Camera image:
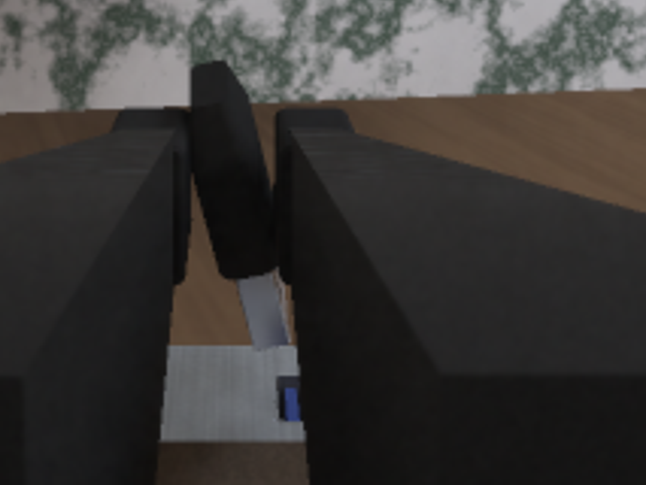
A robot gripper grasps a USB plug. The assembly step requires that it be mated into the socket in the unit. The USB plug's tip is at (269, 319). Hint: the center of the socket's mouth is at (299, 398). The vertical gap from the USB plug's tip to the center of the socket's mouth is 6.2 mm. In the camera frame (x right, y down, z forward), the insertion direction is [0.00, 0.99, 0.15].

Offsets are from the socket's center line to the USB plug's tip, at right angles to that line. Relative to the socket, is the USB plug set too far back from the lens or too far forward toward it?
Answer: Too far back from the lens, 9.1 mm.

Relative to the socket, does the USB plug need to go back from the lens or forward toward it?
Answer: Forward toward the lens, 9.1 mm.
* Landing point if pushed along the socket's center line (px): (269, 367)
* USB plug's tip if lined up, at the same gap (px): (300, 347)

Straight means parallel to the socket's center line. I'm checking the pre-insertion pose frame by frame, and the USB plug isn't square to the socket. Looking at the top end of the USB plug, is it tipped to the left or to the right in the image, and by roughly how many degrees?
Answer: To the left, about 12°

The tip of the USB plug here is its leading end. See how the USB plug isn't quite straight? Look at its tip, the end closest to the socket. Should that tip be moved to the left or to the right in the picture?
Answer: Left

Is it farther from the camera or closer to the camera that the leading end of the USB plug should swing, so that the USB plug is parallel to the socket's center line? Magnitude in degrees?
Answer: Closer, 17 deg

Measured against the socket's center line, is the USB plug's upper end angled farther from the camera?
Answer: No

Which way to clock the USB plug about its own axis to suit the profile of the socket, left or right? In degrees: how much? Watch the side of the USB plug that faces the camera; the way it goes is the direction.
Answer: 0 deg
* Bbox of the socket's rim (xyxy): [275, 376, 326, 421]
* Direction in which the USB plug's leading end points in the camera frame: [0.22, 0.89, 0.41]
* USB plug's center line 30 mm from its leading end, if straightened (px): (271, 77)

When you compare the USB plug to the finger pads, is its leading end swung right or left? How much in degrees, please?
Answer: Right, 13 deg
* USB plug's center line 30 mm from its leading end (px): (214, 105)
